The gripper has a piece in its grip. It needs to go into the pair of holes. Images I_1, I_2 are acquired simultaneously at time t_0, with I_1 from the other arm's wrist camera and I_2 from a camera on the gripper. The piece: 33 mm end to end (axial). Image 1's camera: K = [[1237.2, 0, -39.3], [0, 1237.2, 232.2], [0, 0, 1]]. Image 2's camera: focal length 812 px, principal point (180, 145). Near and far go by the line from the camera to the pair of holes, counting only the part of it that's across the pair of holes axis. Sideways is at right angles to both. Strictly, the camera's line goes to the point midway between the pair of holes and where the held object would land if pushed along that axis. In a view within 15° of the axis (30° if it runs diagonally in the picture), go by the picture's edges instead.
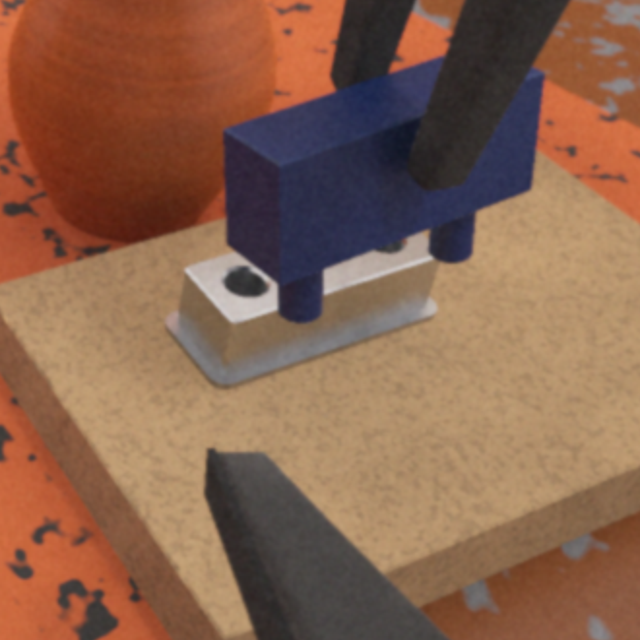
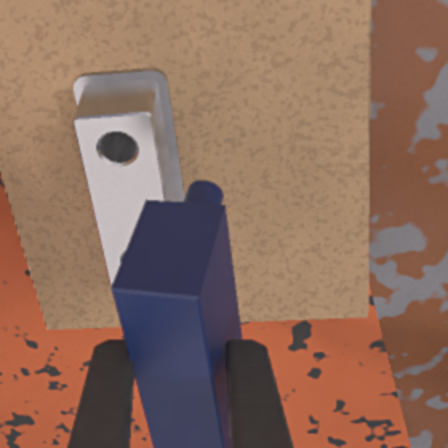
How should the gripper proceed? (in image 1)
Tilt the piece's tail end 11° right and 4° closer to the camera, pivoting on its leading end. Move the piece 11 mm left and 15 mm farther from the camera. Then push it straight in.
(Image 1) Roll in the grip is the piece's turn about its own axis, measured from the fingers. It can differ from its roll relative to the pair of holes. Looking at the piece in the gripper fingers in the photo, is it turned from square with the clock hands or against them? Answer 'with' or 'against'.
against
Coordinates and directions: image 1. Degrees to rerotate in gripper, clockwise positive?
+8°
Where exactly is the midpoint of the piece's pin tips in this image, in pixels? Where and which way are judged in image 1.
(376, 283)
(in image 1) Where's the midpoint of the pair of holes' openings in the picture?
(315, 259)
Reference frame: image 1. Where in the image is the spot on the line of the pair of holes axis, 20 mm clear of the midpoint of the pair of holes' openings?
(338, 168)
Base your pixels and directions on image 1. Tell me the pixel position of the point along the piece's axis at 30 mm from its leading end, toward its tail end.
(384, 117)
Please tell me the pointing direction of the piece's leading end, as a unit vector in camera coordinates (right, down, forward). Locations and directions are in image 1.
[0.14, 0.85, 0.51]
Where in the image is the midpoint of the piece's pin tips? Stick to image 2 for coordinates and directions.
(214, 247)
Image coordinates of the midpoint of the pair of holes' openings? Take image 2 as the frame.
(129, 207)
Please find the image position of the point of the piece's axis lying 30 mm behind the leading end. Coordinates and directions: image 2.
(178, 373)
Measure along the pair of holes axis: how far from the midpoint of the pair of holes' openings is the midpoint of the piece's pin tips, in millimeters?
10 mm
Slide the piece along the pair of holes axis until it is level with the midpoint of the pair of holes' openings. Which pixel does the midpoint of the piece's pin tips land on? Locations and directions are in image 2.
(215, 215)
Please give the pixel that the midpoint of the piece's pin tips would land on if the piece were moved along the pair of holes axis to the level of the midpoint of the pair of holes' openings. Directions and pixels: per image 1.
(363, 328)
